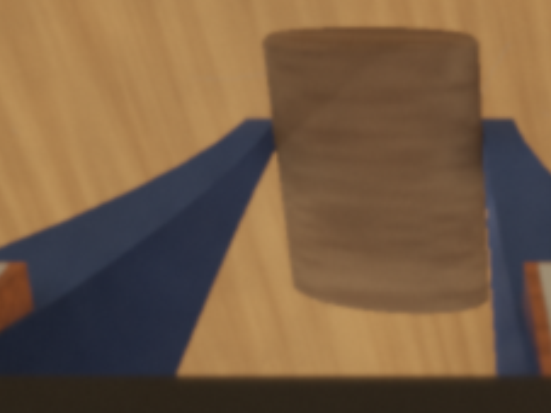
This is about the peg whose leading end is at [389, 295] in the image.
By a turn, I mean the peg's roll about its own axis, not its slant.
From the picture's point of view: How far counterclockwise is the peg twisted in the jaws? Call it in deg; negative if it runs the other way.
-14.1
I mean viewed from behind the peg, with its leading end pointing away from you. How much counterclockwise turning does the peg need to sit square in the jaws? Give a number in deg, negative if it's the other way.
14.1
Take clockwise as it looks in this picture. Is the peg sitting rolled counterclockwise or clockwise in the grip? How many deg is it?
14.1 degrees clockwise
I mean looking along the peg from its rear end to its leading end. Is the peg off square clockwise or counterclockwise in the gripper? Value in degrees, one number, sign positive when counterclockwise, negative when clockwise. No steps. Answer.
-14.1
